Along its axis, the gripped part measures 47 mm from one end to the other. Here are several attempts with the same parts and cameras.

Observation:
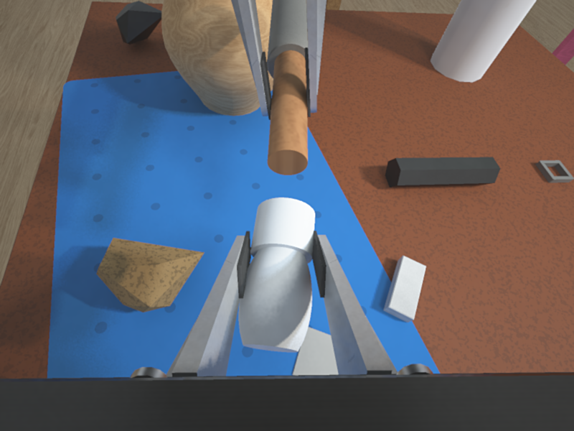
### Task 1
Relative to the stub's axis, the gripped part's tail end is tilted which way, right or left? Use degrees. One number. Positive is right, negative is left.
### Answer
-4

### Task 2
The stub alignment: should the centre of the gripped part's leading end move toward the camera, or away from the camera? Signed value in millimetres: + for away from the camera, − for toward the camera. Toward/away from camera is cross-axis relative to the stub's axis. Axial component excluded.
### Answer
-5

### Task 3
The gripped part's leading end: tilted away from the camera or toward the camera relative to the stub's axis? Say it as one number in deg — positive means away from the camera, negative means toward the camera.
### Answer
0
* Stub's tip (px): (287, 163)

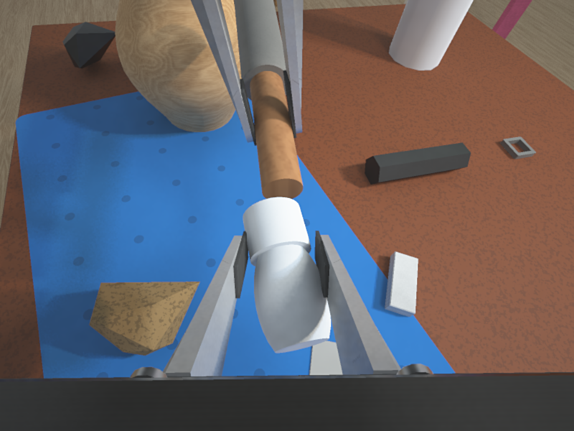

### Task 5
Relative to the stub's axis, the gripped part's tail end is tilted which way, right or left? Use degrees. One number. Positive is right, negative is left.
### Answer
5

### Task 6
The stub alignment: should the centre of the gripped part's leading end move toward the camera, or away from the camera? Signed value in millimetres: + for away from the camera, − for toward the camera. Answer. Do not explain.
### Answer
-2

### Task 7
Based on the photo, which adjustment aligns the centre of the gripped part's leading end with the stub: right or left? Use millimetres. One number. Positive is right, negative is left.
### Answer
6

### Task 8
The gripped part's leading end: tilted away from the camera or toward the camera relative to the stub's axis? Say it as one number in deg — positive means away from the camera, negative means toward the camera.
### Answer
1
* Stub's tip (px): (282, 190)

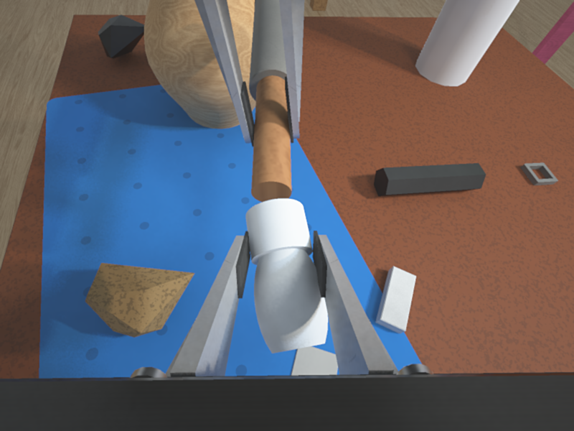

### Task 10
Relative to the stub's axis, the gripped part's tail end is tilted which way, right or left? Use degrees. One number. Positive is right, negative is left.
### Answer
9

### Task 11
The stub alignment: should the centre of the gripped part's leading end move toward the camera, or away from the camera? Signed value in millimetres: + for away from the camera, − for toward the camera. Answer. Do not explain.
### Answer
2

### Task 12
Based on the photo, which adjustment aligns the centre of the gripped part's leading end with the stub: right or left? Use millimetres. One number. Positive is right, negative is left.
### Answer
-1

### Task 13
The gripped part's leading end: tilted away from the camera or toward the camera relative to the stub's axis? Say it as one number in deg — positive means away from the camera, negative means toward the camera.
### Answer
-4
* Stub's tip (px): (271, 193)

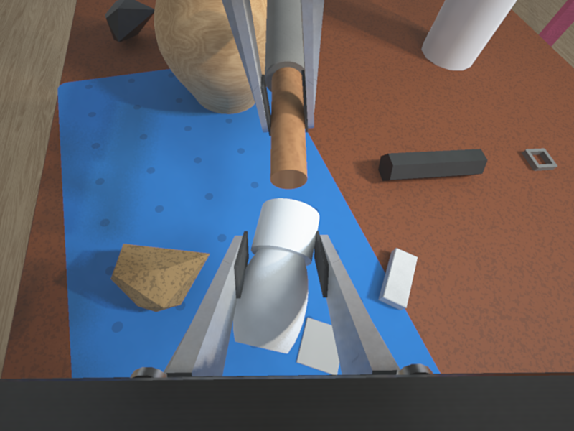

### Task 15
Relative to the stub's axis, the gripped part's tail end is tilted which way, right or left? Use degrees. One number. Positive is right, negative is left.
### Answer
-12

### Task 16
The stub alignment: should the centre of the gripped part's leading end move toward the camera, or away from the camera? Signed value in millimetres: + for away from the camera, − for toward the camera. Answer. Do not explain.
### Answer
9

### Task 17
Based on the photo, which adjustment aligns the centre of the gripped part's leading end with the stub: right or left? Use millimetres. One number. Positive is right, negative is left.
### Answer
-1

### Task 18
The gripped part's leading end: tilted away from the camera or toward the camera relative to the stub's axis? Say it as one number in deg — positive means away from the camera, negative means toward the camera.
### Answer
-1
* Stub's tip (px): (288, 179)

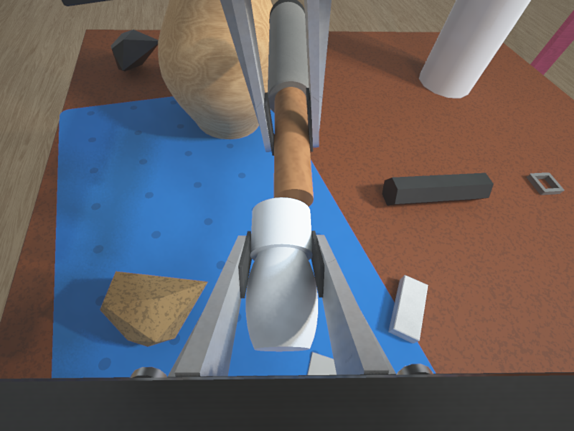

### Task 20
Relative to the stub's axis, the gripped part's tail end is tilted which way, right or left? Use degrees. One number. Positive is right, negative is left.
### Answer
0

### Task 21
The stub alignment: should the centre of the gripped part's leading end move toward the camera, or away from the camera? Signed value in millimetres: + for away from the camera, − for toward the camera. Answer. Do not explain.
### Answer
3

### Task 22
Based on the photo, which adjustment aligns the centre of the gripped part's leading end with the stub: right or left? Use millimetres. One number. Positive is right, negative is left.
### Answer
5

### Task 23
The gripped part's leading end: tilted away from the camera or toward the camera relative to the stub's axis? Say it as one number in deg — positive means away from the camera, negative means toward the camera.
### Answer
-2
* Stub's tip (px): (293, 200)

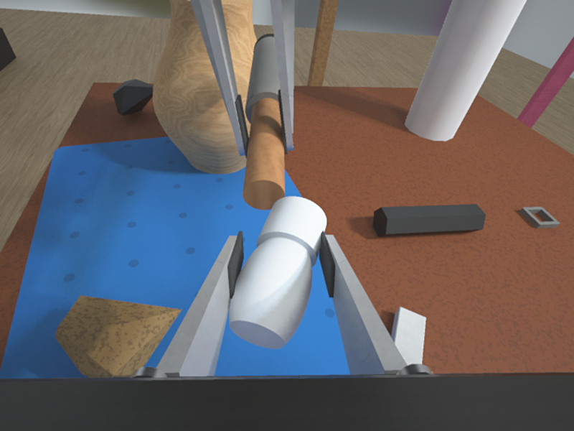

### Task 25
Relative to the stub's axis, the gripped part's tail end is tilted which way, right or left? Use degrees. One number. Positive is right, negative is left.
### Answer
-17

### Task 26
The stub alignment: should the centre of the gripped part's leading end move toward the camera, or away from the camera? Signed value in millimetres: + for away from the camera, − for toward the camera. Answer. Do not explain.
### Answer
-7

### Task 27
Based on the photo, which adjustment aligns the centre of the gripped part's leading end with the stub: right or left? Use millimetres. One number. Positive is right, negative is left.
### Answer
-13

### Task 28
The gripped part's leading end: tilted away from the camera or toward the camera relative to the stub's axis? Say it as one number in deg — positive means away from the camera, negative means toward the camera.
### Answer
1
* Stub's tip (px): (263, 195)

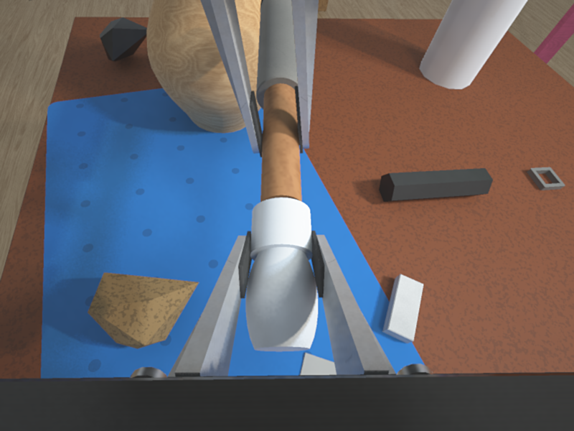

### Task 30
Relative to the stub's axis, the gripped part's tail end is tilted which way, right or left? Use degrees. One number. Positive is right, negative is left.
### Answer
0

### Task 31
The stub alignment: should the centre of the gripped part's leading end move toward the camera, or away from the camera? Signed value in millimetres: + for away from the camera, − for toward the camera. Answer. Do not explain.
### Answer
0

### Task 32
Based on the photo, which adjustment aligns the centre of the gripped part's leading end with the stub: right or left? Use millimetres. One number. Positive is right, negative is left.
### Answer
0

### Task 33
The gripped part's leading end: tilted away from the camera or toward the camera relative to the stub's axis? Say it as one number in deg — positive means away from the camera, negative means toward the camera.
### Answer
0
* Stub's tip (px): (281, 206)

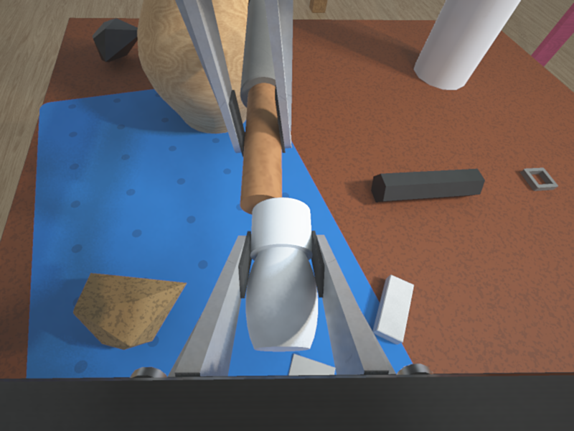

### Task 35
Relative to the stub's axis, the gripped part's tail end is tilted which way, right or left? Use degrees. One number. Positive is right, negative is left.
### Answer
0

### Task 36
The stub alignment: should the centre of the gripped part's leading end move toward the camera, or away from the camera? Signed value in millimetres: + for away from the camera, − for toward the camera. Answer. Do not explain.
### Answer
0

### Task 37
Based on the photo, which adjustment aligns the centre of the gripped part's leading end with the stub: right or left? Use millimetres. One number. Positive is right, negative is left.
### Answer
-8

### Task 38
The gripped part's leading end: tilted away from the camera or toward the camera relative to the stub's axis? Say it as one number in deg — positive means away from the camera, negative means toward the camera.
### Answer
0
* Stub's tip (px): (261, 205)
